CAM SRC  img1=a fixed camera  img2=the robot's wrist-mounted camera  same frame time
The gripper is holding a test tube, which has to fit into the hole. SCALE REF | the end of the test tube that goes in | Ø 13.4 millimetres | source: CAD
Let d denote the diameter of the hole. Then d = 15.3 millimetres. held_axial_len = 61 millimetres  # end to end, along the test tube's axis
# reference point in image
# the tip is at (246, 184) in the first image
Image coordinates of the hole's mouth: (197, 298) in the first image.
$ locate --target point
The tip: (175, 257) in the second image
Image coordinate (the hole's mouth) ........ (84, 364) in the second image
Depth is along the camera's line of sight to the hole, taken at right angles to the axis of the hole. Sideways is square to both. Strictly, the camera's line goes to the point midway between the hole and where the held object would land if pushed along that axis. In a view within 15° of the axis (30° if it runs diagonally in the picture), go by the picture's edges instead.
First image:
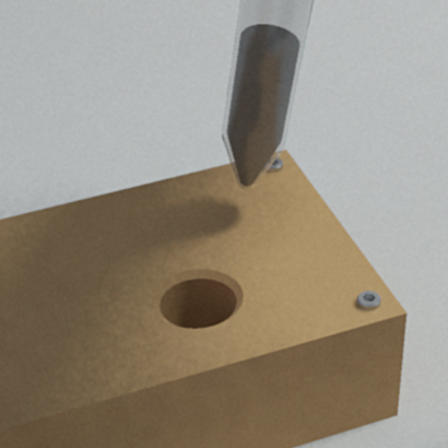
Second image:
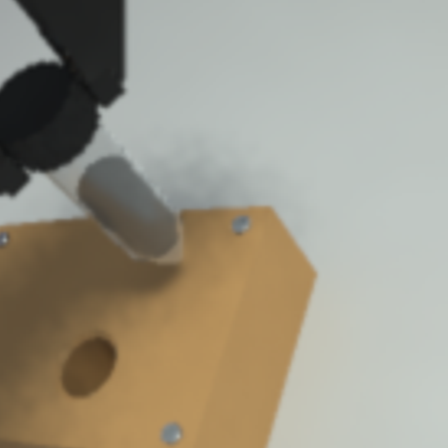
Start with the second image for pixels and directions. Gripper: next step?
Tilt the test tube's tail end 11° farther from the camera, pivoting on its tip. Move the test tube 31.2 mm down in the image and 3.9 mm farther from the camera. Then guide it straight in.

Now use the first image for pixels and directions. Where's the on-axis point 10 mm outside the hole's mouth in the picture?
(193, 257)

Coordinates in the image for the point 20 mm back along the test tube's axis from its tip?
(259, 103)

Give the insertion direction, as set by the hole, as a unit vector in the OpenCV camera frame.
[0.04, 0.68, 0.73]

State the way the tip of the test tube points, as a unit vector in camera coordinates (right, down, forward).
[-0.14, 0.63, 0.76]

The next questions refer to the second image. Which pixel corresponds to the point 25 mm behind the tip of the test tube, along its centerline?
(124, 202)

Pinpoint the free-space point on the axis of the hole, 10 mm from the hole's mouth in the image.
(58, 344)

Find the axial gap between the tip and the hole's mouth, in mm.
5.5

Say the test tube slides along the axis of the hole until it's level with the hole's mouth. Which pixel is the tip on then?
(187, 270)

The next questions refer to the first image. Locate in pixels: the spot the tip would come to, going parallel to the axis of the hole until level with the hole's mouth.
(247, 206)
